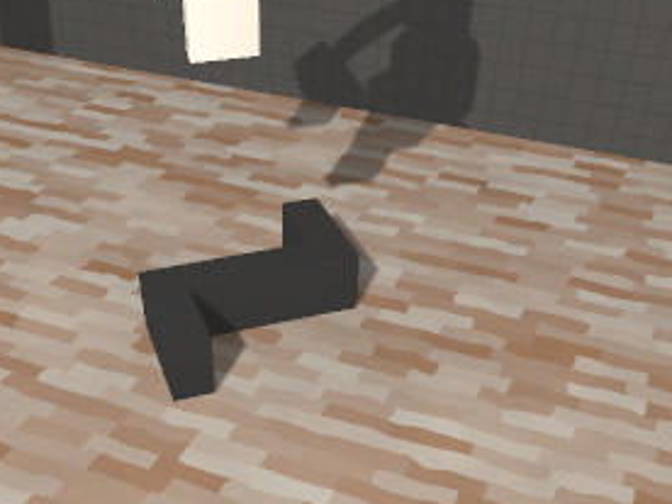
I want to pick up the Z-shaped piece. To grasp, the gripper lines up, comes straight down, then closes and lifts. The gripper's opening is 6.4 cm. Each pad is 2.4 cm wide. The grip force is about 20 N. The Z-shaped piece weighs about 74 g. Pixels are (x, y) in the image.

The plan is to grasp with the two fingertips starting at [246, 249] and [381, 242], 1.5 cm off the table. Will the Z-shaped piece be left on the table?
No
